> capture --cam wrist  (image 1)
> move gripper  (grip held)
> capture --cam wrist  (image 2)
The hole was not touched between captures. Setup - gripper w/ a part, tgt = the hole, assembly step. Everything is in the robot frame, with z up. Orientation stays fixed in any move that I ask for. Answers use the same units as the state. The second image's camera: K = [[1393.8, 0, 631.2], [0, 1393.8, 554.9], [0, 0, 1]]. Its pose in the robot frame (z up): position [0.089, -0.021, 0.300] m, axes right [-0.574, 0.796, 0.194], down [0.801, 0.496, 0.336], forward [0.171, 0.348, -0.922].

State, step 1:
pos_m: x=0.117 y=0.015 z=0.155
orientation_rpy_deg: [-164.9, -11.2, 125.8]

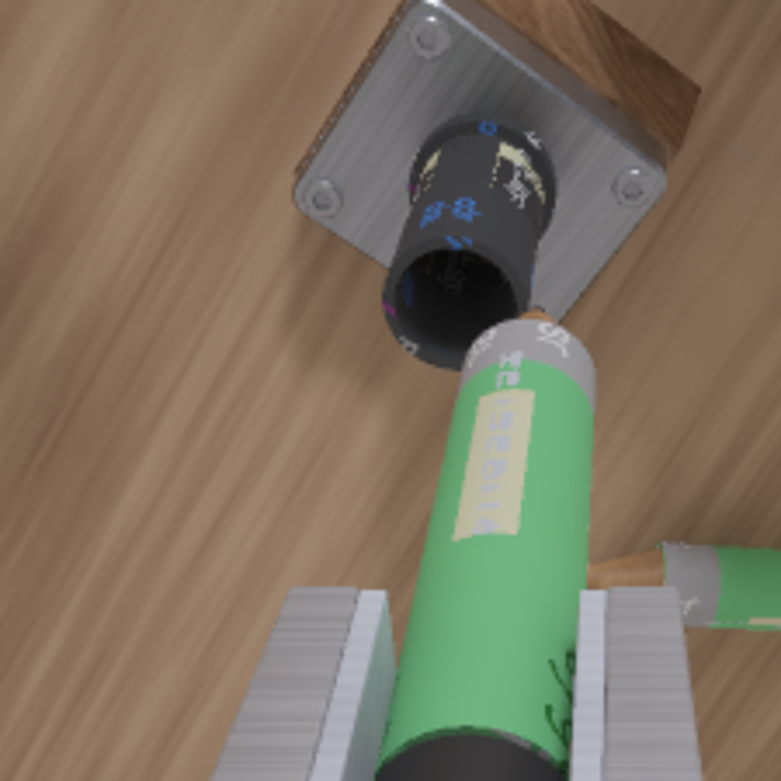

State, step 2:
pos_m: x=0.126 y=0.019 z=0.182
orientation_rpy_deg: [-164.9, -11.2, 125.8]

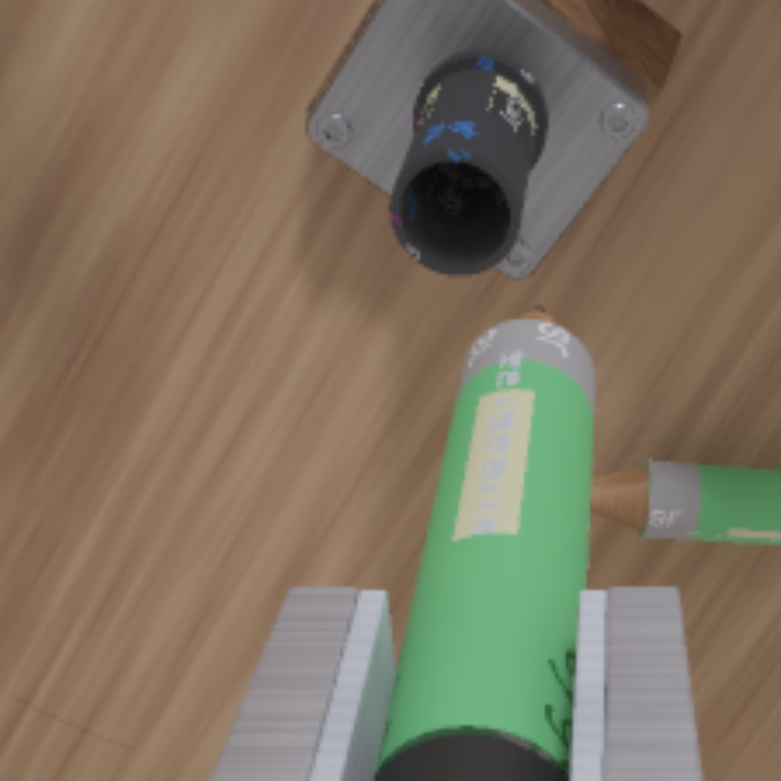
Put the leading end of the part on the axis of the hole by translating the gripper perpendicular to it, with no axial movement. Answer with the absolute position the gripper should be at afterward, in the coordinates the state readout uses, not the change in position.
x=0.135 y=0.007 z=0.179

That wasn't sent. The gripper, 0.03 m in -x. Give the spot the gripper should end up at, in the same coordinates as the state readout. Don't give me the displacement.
x=0.096 y=0.019 z=0.182

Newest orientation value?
[-164.9, -11.2, 125.8]
